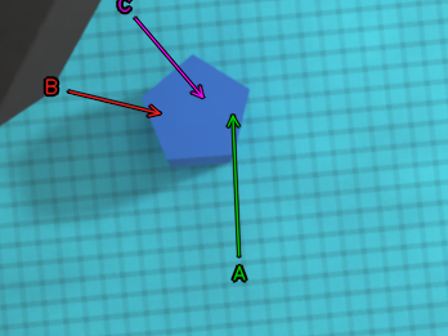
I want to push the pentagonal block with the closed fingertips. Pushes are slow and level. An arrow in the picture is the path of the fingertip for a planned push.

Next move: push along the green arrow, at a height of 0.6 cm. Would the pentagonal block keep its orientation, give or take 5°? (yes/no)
no
